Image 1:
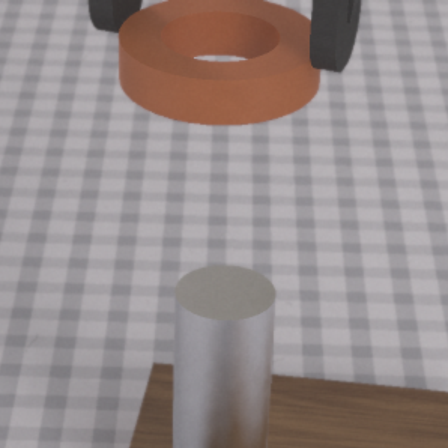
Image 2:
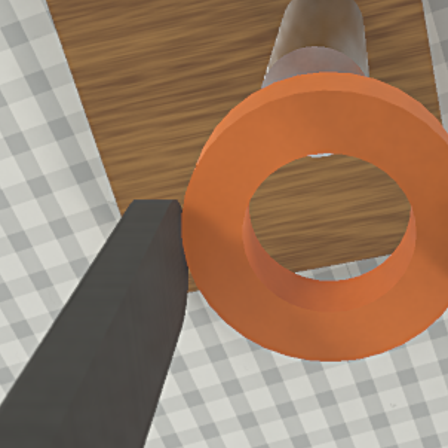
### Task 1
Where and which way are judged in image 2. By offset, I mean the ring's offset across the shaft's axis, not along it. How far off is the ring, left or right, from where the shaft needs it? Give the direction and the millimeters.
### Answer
3 mm right
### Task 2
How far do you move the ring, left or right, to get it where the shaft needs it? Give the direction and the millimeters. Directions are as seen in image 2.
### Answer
3 mm left
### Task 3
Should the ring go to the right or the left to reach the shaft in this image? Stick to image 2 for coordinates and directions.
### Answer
The left
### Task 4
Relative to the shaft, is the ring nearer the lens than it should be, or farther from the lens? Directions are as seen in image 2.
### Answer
Farther
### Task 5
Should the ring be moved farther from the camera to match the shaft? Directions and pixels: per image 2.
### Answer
No
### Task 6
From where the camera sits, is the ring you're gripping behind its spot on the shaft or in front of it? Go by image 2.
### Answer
Behind
